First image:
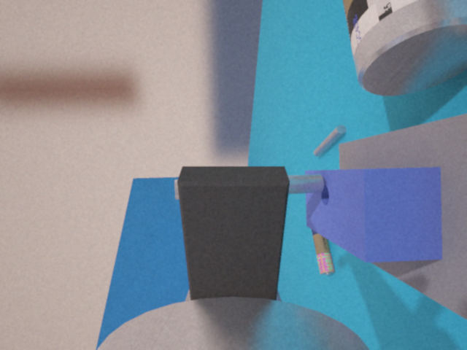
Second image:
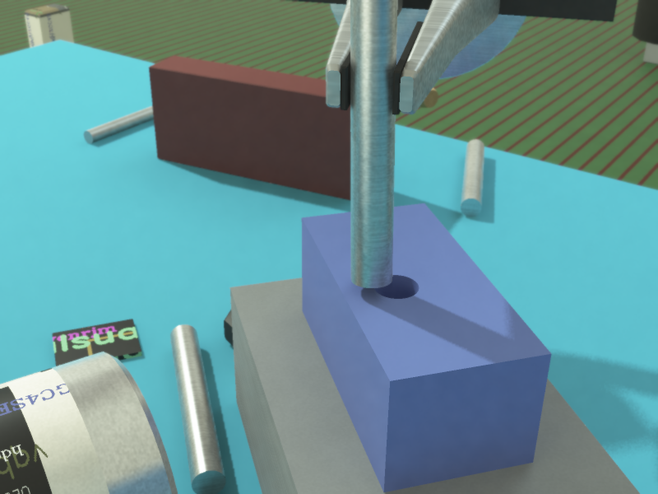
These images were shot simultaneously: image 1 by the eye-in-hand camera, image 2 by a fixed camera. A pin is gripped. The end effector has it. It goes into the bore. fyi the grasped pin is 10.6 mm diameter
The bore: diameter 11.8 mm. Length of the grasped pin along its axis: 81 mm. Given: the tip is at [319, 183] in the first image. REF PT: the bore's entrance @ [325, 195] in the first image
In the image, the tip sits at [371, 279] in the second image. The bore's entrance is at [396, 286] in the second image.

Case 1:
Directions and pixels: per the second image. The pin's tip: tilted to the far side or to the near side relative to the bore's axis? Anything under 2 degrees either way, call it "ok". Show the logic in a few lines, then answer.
If it were straight, the pin would be seen about 59° from end-on
It's seen about 65° from end-on
Its tail end leans 65 - 59 = 6° to the far side, so its tip points to the near side
Answer: near side
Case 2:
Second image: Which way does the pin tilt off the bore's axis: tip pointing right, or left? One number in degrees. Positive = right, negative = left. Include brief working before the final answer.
Tip at [371, 279]
50 mm back along its center line: [373, 84]
If it were straight, that would be at [379, 91]
The difference has a component of 6.6 px left
At about 4.34 px/mm, that's 6.6 / 4.34 = 1.5 mm
Its tail end leans asin(1.5 / 50) = 2° that way, so its tip points right
Answer: 2
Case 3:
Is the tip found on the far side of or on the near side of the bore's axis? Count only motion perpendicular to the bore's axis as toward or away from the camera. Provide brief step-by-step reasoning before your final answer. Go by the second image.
The second image: tip at [371, 279], bore at [396, 286]
The first image: tip at [319, 183], bore at [325, 195]
Let g be the gap along the axis, d the offset away from the second image's camera, and s the offset to the right in the second image
s ≈ -6.4 mm
In the second image it looks 1.5 mm out along the axis: 0.85 g + 0.53 d + 0.01 s = 1.5
In the first image it looks 2.7 mm out along the axis: 0.94 g - 0.32 d + 0.15 s = 2.7
Solving: g = 3.2 mm, d = -2.1 mm
Answer: near side
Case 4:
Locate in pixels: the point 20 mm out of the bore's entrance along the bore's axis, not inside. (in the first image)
[290, 196]
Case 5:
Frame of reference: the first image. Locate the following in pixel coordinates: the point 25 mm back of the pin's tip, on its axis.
[277, 185]
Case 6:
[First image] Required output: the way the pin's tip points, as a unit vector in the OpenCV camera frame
[0.99, -0.04, 0.16]
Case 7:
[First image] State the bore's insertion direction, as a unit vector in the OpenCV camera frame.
[1.00, -0.03, 0.05]
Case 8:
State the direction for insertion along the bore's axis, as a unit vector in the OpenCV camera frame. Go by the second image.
[-0.01, 0.87, 0.49]
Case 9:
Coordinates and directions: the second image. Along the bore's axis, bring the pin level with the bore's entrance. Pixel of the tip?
[371, 289]
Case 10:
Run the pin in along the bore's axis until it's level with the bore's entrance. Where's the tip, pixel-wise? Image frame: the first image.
[324, 183]
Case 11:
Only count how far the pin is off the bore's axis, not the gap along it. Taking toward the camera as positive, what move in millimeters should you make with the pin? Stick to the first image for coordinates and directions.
-0.7 mm
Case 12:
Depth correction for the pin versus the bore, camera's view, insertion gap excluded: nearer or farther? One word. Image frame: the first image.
farther
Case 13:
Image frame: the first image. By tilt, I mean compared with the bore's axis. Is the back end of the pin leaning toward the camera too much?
Yes
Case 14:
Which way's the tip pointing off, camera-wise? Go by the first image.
Away from the camera.
